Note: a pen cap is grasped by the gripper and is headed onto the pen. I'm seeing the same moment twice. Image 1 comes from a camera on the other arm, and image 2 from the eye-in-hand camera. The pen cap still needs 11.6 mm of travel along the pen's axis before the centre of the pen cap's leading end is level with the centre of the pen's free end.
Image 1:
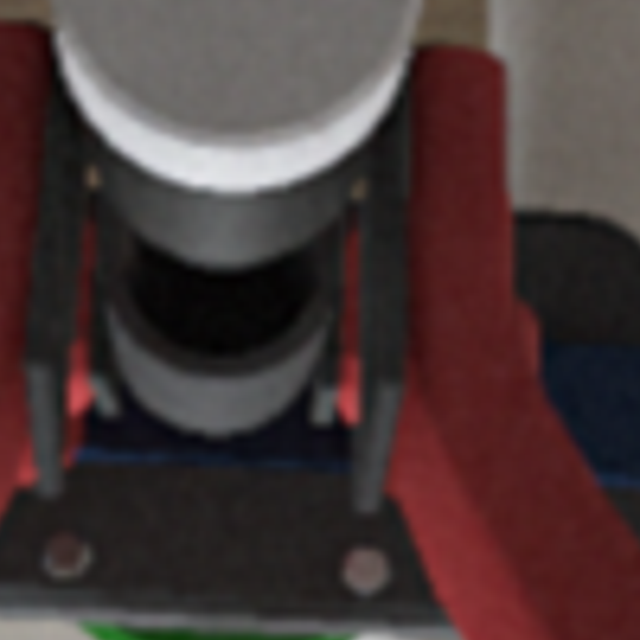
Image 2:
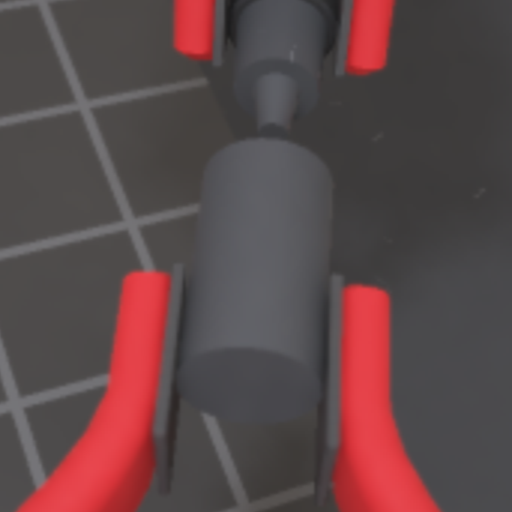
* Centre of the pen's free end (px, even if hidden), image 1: (224, 198)
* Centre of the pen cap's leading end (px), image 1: (221, 260)
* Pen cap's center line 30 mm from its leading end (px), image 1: (217, 324)
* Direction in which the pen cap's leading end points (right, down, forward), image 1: [0.03, -0.17, -0.98]
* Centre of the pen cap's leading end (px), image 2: (268, 183)
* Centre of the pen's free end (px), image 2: (272, 133)
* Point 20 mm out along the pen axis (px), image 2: (262, 241)
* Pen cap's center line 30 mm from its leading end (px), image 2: (250, 366)
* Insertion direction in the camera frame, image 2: [0.07, -0.85, 0.53]
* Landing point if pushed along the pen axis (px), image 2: (273, 122)
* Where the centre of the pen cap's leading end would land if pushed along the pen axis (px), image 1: (223, 229)

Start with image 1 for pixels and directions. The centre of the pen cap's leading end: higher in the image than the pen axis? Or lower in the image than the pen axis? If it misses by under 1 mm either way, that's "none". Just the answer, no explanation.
Lower

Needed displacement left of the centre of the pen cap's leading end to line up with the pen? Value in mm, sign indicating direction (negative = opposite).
0
